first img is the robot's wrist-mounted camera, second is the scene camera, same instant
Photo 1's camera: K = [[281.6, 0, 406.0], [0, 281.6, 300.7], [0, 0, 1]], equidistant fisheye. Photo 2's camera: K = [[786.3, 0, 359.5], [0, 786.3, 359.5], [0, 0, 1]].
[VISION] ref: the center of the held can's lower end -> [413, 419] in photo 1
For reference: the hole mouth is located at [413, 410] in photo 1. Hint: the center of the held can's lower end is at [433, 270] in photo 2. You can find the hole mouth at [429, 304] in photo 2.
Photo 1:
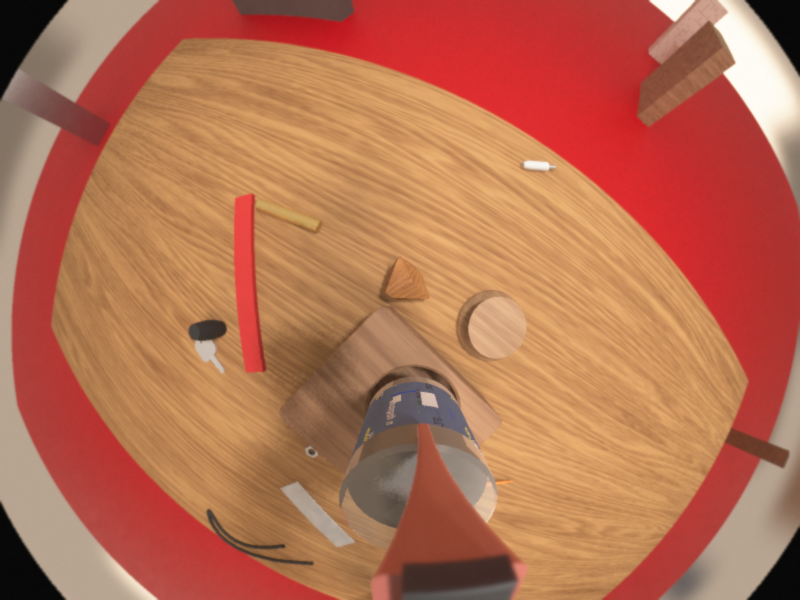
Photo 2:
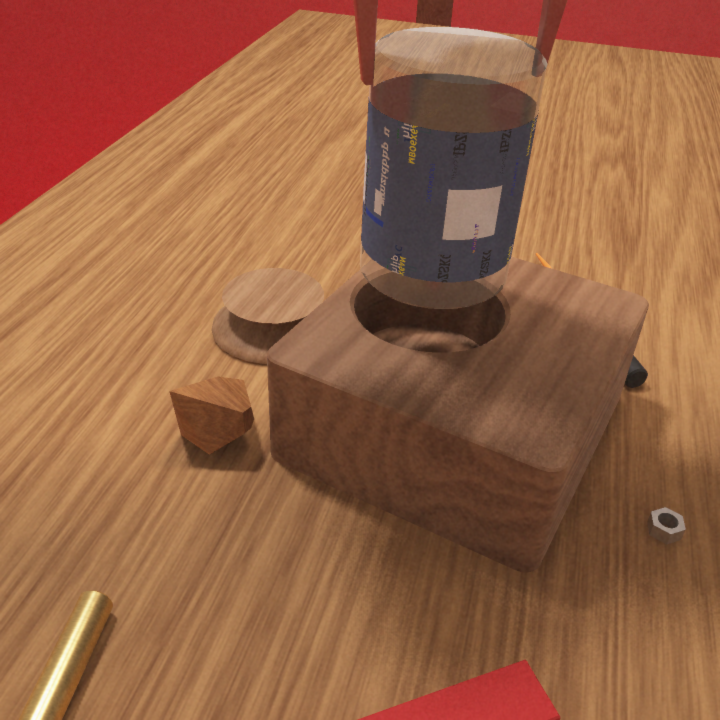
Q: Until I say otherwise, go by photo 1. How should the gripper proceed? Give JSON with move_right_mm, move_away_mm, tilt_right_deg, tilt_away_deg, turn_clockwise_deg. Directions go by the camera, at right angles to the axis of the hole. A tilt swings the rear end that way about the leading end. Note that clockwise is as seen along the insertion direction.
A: {"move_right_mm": 0.0, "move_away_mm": 0.3, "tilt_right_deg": 0, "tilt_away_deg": 0, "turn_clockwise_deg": 0}
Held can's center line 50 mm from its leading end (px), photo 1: [415, 456]
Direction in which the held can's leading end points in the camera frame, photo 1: [0.00, -0.01, 1.00]
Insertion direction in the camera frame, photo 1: [0.00, 0.00, 1.00]
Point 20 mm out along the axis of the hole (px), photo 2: [434, 266]
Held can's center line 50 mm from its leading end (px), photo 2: [445, 163]
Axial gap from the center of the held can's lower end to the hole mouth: 17.7 mm
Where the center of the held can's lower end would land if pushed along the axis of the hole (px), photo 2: [429, 304]
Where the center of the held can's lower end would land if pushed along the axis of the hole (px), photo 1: [413, 410]
